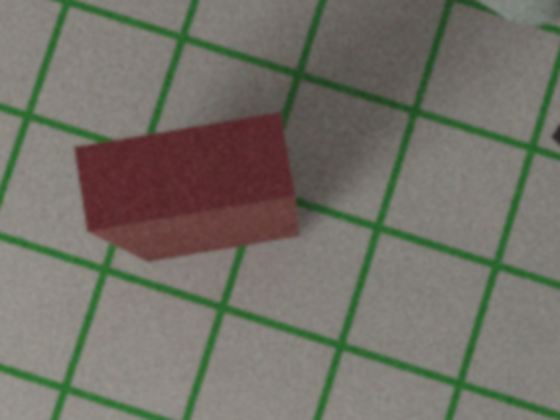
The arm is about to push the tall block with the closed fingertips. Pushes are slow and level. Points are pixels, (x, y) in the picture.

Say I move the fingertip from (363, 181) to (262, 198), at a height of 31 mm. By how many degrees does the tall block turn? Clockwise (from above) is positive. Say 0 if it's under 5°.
0
